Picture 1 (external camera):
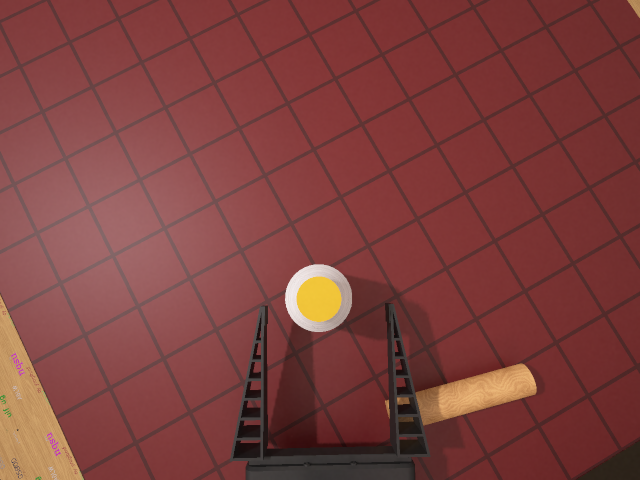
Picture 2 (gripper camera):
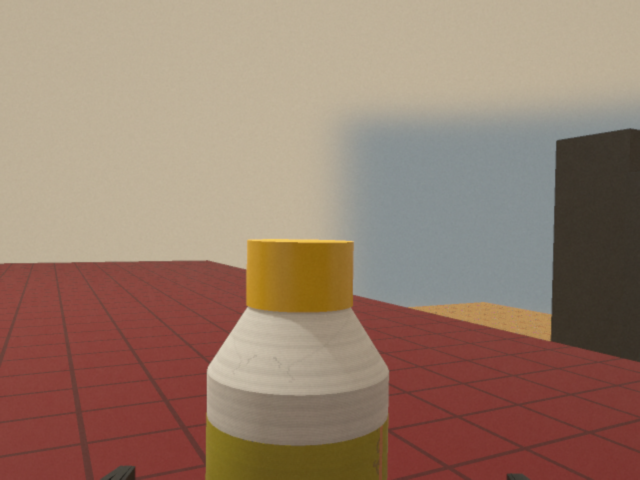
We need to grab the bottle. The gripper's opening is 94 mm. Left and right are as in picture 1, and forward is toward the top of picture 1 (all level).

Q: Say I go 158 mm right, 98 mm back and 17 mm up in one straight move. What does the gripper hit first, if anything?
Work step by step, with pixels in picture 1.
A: Path of the gripper's tip: (326, 304) to (548, 445)
Height above the table: 45 mm to 62 mm
Nothing is in the way.
Answer: Nothing
